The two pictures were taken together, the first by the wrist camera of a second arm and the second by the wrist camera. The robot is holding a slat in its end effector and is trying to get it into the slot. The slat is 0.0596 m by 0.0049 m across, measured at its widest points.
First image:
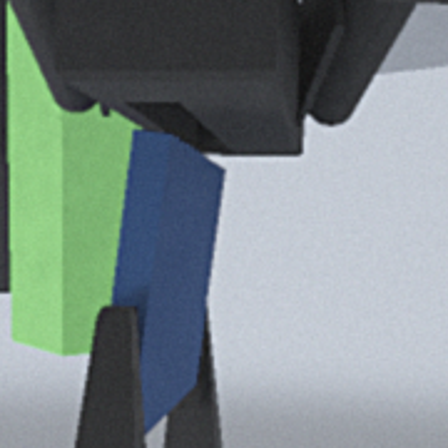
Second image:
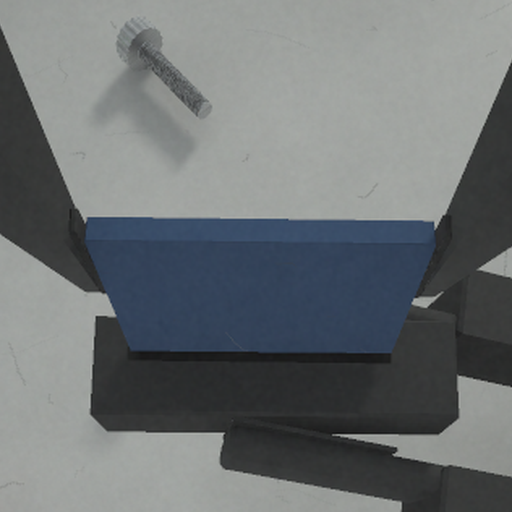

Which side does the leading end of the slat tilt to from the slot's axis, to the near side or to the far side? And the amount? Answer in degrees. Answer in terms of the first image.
Near side, 2°
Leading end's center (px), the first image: (188, 152)
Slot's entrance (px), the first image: (189, 132)
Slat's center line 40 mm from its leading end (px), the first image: (155, 401)
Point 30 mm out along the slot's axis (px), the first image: (185, 323)
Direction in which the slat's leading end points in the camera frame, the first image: [0.14, -0.98, -0.14]
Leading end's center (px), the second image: (261, 342)
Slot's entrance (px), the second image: (259, 347)
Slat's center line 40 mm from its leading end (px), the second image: (261, 236)
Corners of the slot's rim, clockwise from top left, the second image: (128, 331), (390, 334), (391, 363), (126, 360)
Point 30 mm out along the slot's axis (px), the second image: (260, 293)
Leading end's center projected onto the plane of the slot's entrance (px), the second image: (261, 347)
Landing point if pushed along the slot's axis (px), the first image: (189, 132)
